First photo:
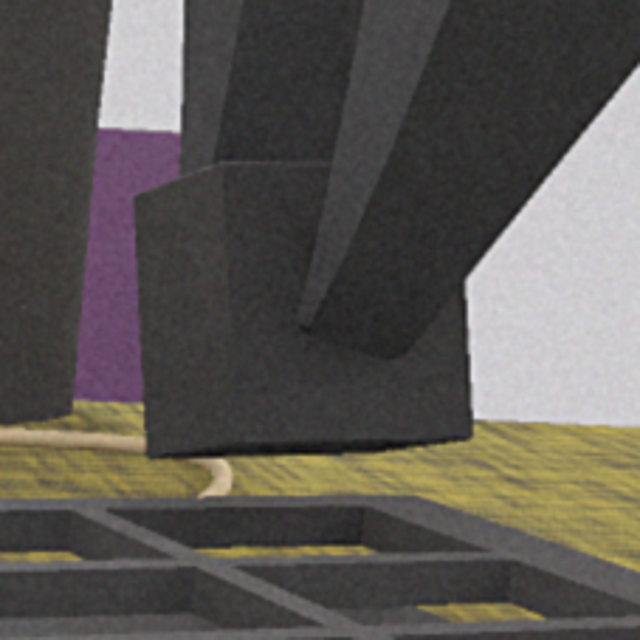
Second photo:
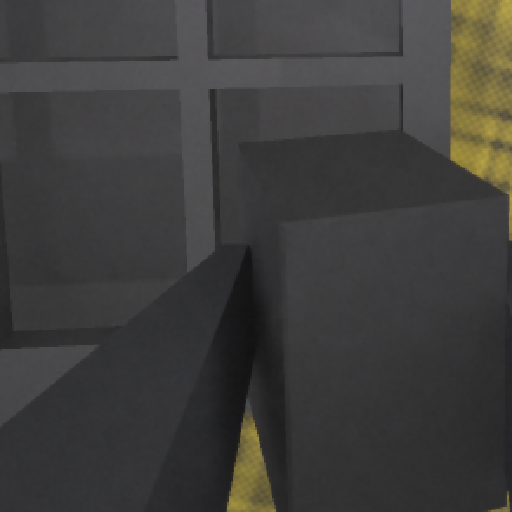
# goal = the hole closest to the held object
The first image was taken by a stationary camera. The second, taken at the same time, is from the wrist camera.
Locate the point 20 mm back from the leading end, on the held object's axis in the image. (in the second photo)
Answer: (354, 301)
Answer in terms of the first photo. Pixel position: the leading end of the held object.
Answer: (307, 450)
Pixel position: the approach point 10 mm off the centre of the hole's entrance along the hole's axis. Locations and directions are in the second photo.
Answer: (307, 232)
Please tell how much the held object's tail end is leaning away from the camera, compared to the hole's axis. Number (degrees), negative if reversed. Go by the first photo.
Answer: 12.1
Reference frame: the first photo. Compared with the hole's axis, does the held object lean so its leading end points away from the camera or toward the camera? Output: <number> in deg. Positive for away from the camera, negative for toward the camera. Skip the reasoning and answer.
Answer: -12.1
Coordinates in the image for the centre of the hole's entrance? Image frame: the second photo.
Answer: (309, 213)
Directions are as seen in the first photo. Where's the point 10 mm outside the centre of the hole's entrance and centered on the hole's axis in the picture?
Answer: (299, 466)
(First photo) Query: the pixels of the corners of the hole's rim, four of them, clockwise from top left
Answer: (100, 509), (365, 505), (492, 551), (210, 557)
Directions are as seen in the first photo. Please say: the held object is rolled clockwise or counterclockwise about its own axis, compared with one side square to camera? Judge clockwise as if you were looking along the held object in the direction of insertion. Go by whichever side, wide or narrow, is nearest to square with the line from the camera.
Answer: counterclockwise
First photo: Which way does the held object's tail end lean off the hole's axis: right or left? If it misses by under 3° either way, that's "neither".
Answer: left
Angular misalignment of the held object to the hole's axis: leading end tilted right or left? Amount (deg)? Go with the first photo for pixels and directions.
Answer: 8.5° right
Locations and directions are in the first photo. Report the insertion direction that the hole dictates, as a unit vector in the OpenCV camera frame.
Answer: [-0.06, 0.97, 0.21]
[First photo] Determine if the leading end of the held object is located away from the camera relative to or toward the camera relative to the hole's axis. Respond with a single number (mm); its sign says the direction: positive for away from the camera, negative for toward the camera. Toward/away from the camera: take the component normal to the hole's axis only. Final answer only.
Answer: 4
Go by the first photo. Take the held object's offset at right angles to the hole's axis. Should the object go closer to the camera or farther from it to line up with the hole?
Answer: Closer
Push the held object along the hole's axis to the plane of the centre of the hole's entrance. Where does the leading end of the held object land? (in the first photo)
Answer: (300, 525)
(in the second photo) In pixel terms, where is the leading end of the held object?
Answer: (323, 252)
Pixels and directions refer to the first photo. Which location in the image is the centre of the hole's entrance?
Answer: (292, 529)
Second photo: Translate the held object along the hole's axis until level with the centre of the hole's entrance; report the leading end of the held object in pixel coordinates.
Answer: (324, 227)
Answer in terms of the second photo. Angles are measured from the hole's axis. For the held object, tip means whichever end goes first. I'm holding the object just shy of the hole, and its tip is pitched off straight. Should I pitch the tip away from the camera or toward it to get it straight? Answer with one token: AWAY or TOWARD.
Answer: TOWARD
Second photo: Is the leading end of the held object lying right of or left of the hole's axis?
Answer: right
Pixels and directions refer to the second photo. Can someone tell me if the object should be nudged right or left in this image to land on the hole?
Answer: It should be nudged left.
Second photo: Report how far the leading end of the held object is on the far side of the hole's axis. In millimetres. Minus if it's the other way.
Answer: 3
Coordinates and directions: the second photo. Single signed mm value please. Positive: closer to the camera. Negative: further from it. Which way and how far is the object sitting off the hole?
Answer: -3
